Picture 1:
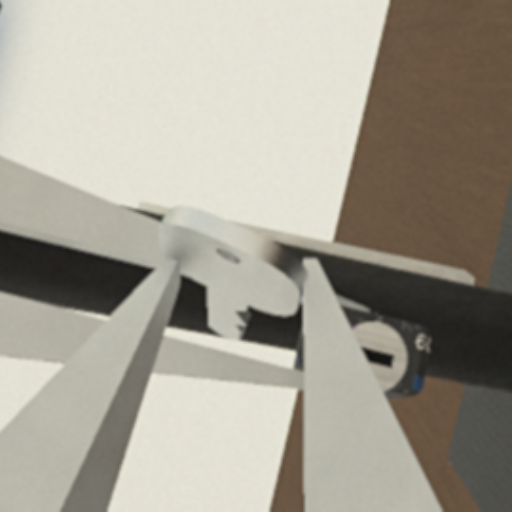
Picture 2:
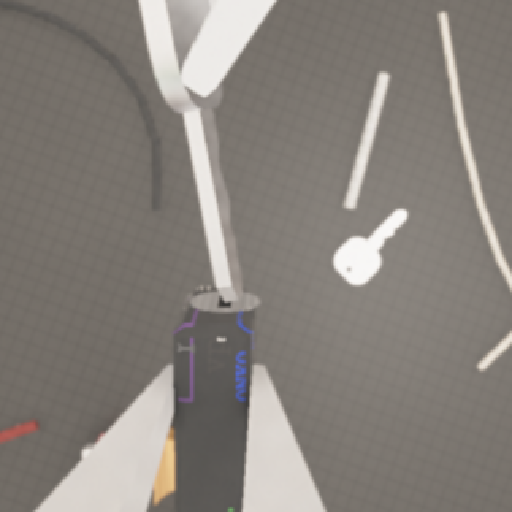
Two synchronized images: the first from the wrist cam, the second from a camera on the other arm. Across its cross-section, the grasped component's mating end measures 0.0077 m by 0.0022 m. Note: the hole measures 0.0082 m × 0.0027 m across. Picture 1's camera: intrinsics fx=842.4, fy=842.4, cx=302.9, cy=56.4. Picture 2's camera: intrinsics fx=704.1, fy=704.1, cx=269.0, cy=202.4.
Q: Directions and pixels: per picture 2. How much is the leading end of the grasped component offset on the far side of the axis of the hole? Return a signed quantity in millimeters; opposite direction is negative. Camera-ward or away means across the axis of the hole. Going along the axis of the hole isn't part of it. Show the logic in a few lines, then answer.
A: Tip at x=233, y=298, hole at x=225, y=301
Gap along the axis ≈ 9.4 mm
Pushed straight in, it lands at x=233, y=357
Its miss has a component of 55.3 px toward the camera
Scale that way ≈ 1.88 px/mm
Offset = 55.3 / 1.88 = 29.4 mm
=> -29.4
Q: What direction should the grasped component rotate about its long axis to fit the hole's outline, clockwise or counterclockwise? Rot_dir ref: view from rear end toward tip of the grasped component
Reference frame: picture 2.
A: Counterclockwise
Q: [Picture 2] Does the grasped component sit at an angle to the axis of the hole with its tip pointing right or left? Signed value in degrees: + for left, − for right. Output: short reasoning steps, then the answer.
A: Tip at x=233, y=298
30 mm back along its center line: x=197, y=102
If it were straight, that would be at x=234, y=99
The difference has a component of 36.7 px left
At about 6.86 px/mm, that's 36.7 / 6.86 = 5.3 mm
Its rear end leans asin(5.3 / 30) = 10° that way, so its tip points right
=> -10
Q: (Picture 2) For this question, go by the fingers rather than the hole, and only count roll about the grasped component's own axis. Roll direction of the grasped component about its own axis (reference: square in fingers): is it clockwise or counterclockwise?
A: Clockwise
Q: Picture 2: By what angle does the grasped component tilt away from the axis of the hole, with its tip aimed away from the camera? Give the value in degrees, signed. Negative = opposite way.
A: -2
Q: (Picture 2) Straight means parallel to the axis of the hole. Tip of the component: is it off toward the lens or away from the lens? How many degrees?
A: Toward the lens, 2°
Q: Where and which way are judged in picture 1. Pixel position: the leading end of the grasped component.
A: x=228, y=332
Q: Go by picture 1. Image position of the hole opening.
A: x=373, y=356
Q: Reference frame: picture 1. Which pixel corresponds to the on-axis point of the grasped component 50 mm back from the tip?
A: x=233, y=241
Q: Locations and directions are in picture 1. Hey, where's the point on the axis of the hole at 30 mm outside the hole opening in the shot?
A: x=392, y=345
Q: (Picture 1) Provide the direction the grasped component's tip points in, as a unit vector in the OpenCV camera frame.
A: [-0.09, 0.54, 0.84]
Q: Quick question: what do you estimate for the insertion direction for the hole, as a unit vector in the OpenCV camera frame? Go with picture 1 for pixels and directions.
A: [-0.03, 0.39, 0.92]
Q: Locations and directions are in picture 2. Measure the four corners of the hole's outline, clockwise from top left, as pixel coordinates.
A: x=219, y=295, x=233, y=295, x=230, y=307, x=216, y=307
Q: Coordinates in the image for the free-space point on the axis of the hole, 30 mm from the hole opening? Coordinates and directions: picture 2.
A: x=225, y=148
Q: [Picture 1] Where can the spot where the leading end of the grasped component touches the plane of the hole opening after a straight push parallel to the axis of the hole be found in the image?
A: x=231, y=336
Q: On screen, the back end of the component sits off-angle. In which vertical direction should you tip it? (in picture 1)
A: Down
